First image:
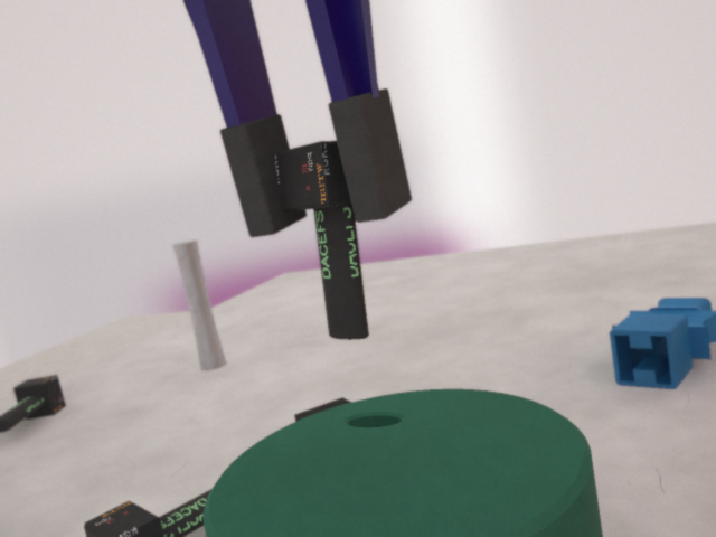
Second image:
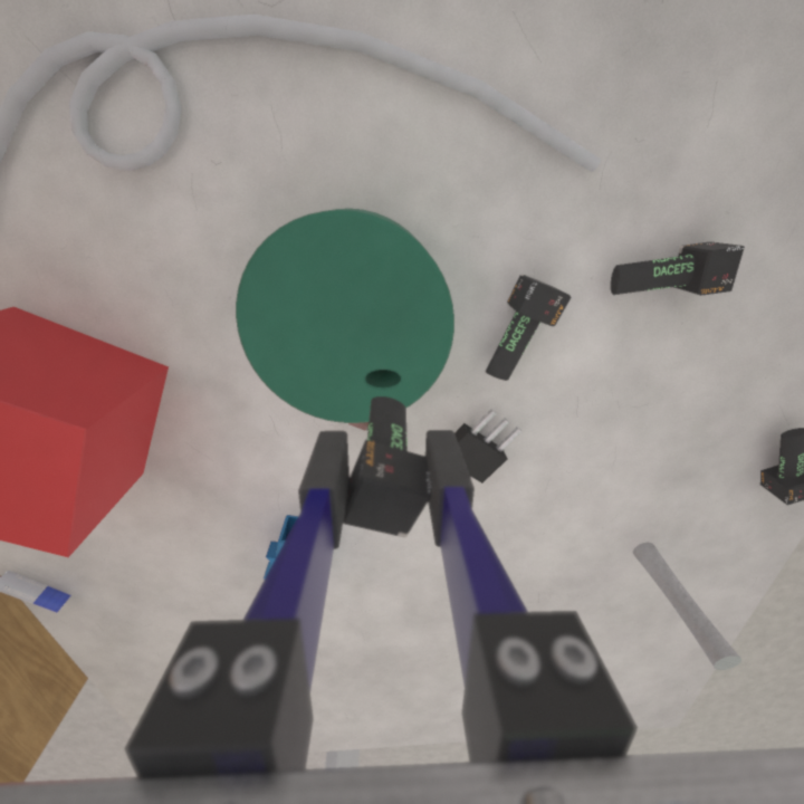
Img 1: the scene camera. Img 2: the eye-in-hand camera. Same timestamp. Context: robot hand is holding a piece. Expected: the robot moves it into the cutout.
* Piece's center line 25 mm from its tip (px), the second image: (387, 441)
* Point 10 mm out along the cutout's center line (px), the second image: (382, 388)
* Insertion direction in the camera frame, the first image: [0.19, 0.97, 0.17]
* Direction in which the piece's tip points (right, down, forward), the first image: [0.12, 0.99, 0.09]

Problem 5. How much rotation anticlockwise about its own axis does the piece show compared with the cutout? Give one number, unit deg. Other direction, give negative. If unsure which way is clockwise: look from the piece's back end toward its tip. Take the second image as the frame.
-20

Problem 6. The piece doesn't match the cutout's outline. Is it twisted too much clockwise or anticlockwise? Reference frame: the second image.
clockwise

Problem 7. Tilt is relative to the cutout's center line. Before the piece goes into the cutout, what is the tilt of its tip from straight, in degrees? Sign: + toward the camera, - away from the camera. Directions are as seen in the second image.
+6°

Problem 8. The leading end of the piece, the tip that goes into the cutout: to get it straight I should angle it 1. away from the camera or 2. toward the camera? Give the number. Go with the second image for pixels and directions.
1
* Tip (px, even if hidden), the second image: (388, 404)

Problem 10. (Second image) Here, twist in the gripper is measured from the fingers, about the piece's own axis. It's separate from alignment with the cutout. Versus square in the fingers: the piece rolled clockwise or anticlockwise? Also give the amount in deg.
Clockwise, 20 deg
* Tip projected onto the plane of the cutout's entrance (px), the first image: (365, 420)

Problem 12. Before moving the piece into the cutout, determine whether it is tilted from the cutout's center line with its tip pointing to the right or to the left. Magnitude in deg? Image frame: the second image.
Right, 1 deg

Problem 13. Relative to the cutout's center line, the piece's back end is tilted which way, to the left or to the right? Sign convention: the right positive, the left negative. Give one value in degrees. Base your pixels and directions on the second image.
-1
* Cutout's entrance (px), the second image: (383, 379)
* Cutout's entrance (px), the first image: (373, 419)
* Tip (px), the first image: (348, 337)

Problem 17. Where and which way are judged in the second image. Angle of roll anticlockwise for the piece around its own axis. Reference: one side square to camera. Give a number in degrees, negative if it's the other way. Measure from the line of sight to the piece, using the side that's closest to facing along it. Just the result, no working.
-18
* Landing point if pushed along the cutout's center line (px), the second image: (388, 378)
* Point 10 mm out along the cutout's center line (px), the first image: (367, 389)
